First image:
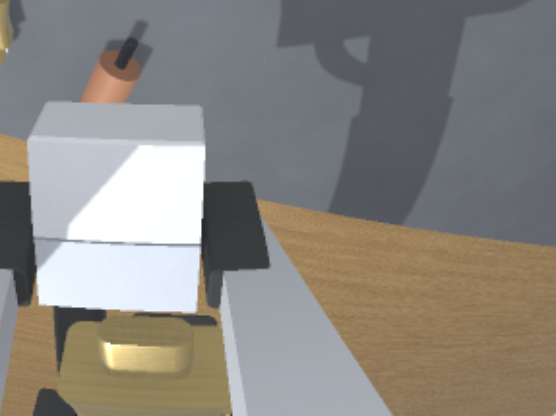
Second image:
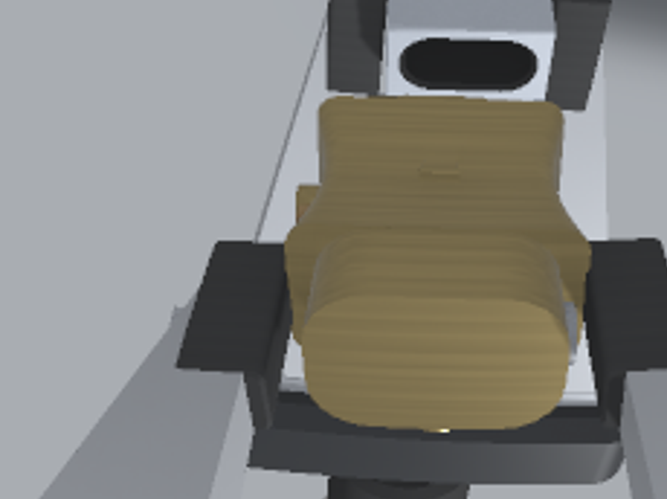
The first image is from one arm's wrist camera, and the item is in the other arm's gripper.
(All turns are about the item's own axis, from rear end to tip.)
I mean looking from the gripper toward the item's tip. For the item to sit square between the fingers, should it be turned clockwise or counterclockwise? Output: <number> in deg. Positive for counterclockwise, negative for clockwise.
2.2
